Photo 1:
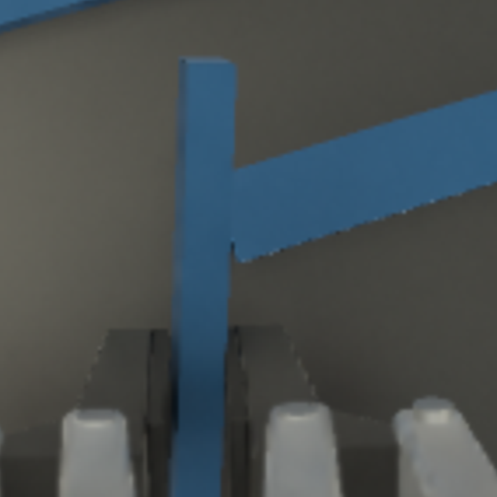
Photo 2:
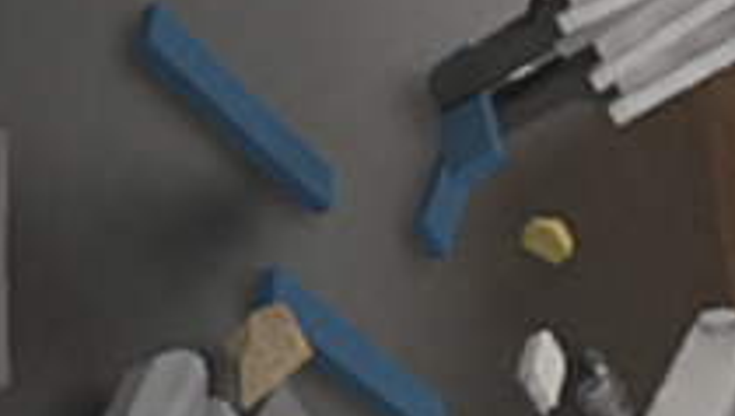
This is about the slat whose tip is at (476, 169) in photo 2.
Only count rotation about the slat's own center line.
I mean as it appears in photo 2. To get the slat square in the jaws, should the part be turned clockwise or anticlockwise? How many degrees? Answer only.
5 degrees clockwise
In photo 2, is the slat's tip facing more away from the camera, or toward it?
Toward
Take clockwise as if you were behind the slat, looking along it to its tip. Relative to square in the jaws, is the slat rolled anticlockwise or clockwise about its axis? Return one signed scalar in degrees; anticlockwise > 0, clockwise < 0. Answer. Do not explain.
-5
